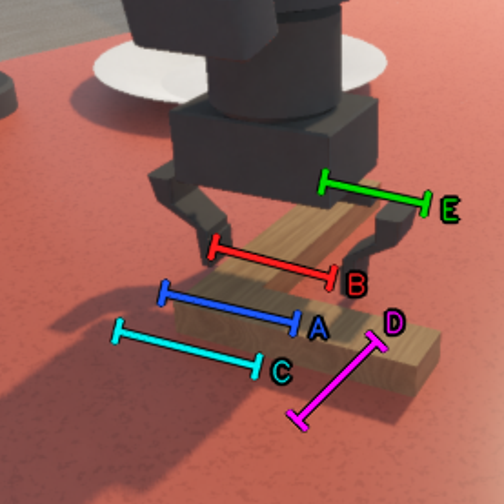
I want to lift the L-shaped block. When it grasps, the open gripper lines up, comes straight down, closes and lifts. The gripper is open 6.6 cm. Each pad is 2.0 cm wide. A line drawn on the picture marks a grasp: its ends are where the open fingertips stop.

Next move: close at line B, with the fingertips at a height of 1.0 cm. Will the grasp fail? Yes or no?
No
